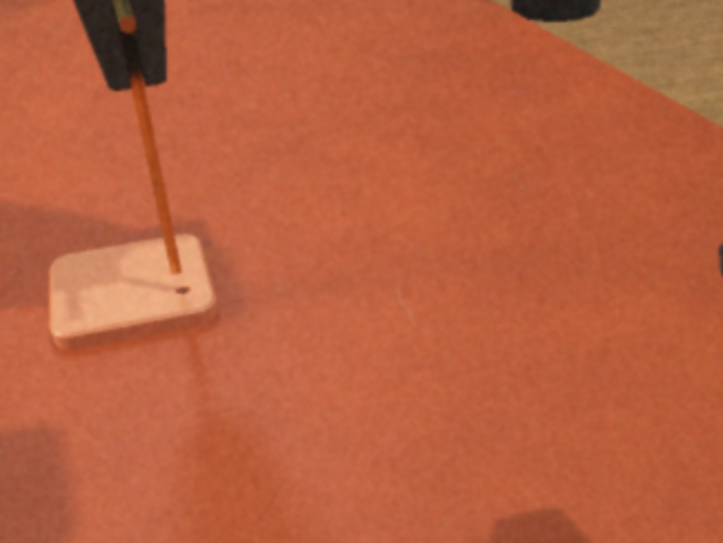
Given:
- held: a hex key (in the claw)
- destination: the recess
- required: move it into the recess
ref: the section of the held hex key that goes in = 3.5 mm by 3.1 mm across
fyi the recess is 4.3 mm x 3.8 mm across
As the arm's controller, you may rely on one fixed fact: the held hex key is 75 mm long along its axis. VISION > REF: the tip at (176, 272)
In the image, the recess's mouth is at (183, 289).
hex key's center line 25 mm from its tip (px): (159, 190)
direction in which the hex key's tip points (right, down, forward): [0.04, 0.75, 0.66]
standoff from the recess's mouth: 6 mm
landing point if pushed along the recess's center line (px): (180, 290)
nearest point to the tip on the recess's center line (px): (179, 271)
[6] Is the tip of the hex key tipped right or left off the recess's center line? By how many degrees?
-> 0°
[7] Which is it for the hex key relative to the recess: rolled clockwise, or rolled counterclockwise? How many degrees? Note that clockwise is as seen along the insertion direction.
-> Can't tell exactly from this view: probably between 48° clockwise and 27° counterclockwise. I'd look again from closer, or from another side.
